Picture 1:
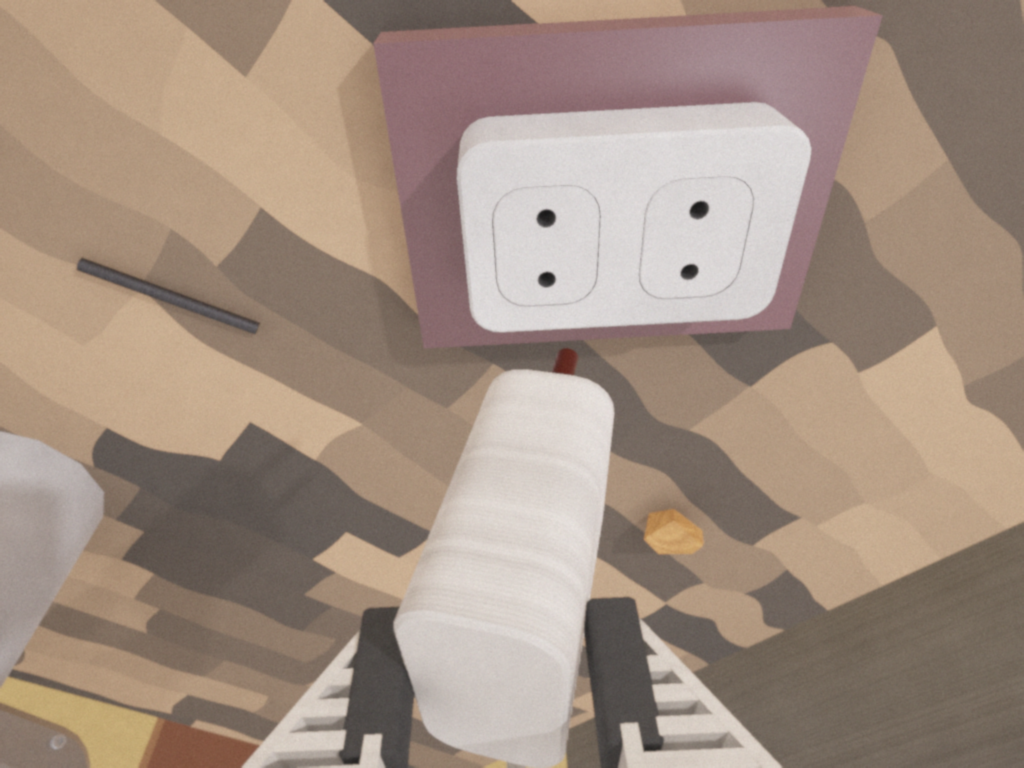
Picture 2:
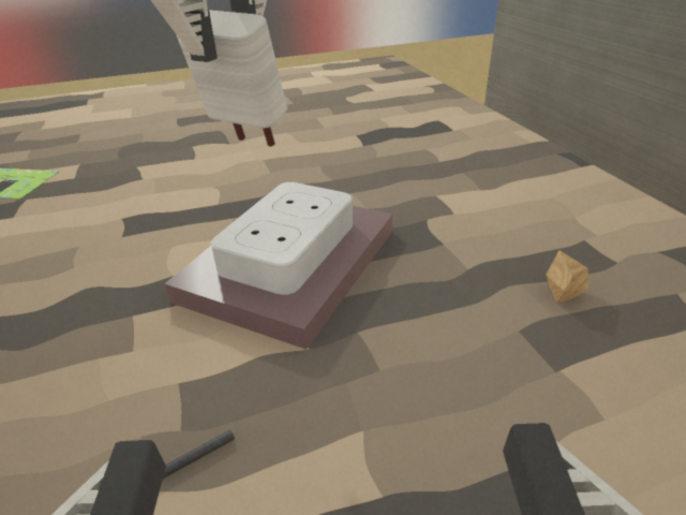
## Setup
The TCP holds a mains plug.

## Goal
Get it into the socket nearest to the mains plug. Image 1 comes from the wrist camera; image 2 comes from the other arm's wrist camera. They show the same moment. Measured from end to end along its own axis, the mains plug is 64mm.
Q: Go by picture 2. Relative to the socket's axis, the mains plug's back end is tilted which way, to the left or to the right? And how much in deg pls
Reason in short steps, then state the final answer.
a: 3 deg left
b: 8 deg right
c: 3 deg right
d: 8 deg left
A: Leading end at [256, 141]
50 mm back along its center line: [228, 52]
If it were straight, that would be at [242, 42]
The difference has a component of 15.5 px to the left
At about 2.17 px/mm, that's 15.5 / 2.17 = 7.1 mm
Its back end leans asin(7.1 / 50) = 8° that way, so its leading end points to the right
=> d
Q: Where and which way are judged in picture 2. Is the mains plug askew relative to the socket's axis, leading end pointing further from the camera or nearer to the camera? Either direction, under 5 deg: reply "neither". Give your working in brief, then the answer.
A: If it were straight, the mains plug would be seen about 68° from end-on
It's seen about 56° from end-on
Its back end leans 68 - 56 = 12° nearer to the camera, so its leading end points further from the camera
=> further
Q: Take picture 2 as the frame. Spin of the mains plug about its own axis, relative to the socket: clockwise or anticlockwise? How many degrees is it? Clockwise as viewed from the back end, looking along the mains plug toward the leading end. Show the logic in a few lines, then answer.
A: Across its leading end, its midline runs from [238, 138] to [274, 145]
Matched to the socket, that would run from [238, 138] to [275, 145]
So it's rolled about 1° clockwise
=> 1 deg clockwise
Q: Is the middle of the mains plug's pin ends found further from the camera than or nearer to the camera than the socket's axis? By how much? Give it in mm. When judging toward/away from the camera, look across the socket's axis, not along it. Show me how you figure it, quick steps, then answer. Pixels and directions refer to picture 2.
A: Picture 2: leading end at [256, 141], socket at [268, 235]
Picture 1: leading end at [566, 391], socket at [546, 250]
Let g be the gap along the axis, d the offset away from picture 2's camera, and s the offset to the right in picture 2
s ≈ 0.8 mm
In picture 2 it looks 50.7 mm out along the axis: 0.85 g + 0.53 d = 50.7
In picture 1 it looks -0.5 mm across the axis (right is positive): 0.87 d + 0.49 s = -0.5
Solving: g = 60.3 mm, d = -1.0 mm
=> 1.0 mm nearer
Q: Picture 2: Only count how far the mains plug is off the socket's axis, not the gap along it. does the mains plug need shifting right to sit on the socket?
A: no
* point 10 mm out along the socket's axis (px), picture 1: [549, 267]
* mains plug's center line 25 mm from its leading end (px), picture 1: [542, 482]
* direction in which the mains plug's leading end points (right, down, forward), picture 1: [0.23, -0.64, 0.73]
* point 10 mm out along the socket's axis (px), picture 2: [266, 221]
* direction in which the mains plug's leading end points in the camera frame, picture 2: [0.12, 0.64, 0.76]
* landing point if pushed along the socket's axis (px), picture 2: [269, 236]
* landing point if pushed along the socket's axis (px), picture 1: [545, 254]
